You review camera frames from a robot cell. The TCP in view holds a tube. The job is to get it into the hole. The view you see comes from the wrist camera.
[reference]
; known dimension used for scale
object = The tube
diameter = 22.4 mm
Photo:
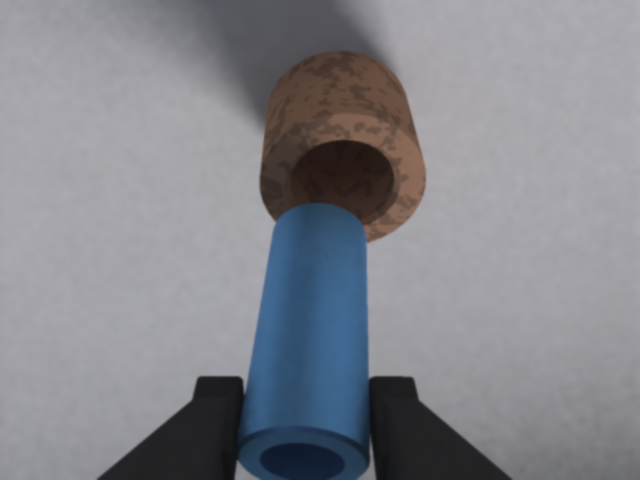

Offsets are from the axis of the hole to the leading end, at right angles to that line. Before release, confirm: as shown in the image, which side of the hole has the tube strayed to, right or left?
Left
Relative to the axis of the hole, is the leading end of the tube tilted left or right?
right
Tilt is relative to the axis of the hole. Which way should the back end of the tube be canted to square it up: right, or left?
It should be canted right.
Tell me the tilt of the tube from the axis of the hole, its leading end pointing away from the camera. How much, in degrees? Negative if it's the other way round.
0
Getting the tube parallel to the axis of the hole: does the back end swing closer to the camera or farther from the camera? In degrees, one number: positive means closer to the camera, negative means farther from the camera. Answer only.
0
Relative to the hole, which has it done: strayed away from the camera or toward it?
away
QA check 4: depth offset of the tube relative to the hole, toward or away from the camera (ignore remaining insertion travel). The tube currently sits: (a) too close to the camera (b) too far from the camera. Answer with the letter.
b
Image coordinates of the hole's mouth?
[342, 187]
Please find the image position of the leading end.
[319, 239]
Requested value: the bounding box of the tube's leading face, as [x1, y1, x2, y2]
[272, 203, 366, 271]
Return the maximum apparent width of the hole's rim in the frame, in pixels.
104
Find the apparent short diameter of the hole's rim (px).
83
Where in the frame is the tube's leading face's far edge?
[321, 272]
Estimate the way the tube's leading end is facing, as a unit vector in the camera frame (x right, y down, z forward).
[0.06, -0.69, 0.72]
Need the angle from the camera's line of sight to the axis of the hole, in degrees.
38
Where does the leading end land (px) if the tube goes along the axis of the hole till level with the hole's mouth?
[318, 214]
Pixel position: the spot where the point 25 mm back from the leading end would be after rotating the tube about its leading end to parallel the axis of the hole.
[320, 323]
